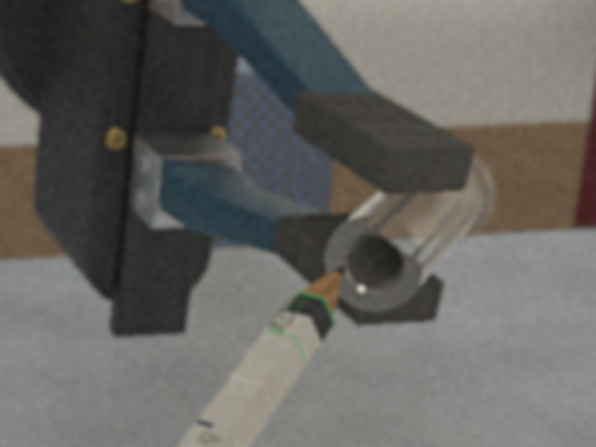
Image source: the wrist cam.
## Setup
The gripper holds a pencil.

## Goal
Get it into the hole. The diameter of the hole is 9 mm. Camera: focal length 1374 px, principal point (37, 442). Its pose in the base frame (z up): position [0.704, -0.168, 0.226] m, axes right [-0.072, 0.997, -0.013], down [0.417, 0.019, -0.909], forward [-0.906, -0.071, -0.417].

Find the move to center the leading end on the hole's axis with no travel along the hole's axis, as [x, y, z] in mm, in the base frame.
[1.4, 3.1, -0.3]
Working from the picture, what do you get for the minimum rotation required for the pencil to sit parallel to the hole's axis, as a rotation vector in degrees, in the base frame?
[-3, -7, 0]
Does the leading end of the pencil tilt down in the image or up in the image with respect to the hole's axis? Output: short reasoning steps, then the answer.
Leading end at (343, 267)
50 mm back along its center line: (225, 429)
If it were straight, that would be at (223, 383)
The difference has a component of 46.8 px down in the image
At about 7.01 px/mm, that's 46.8 / 7.01 = 6.7 mm
Its tail end leans asin(6.7 / 50) = 8° that way, so its leading end points up in the image
Final answer: up
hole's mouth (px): (372, 263)
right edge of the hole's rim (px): (400, 268)
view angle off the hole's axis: 24 degrees
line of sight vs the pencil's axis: 31 degrees
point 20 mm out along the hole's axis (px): (333, 304)
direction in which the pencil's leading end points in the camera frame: [0.47, -0.51, 0.72]
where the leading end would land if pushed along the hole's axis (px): (351, 259)
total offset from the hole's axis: 3.4 mm
